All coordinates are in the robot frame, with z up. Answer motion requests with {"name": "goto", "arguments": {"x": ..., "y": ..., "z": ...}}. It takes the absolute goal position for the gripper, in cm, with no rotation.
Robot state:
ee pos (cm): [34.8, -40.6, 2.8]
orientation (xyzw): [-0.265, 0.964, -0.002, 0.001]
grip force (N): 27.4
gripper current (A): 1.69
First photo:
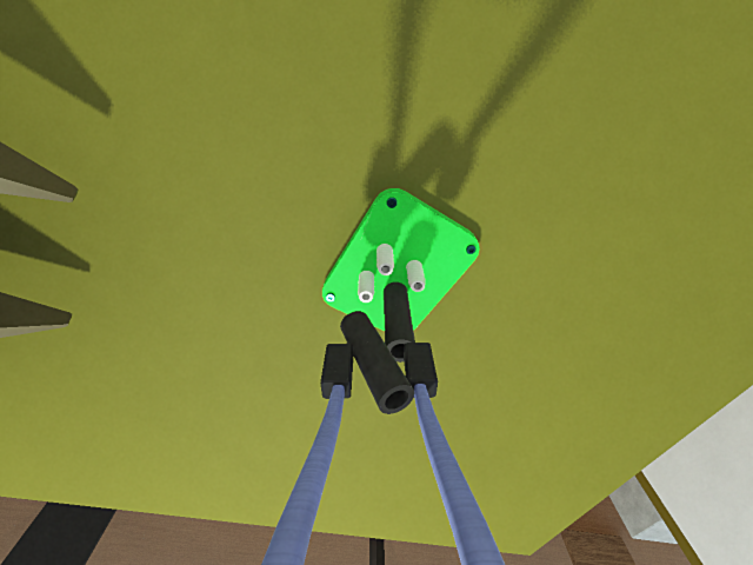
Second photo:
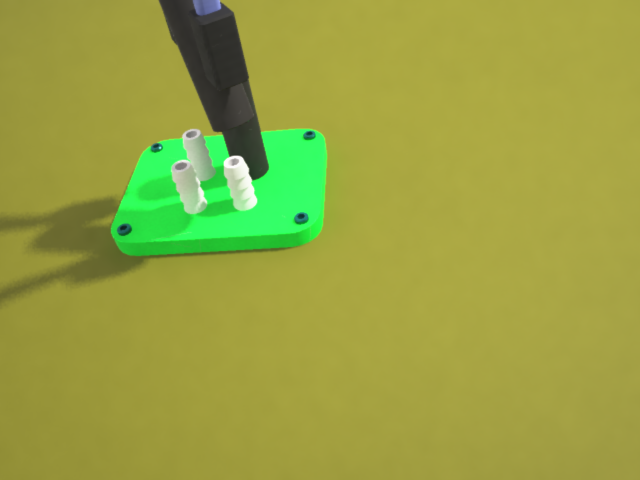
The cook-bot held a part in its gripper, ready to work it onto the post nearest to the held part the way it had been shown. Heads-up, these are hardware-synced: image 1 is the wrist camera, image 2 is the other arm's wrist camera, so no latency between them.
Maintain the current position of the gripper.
{"name": "goto", "arguments": {"x": 34.8, "y": -40.6, "z": 2.8}}
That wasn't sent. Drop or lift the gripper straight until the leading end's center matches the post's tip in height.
{"name": "goto", "arguments": {"x": 34.8, "y": -40.6, "z": 1.3}}
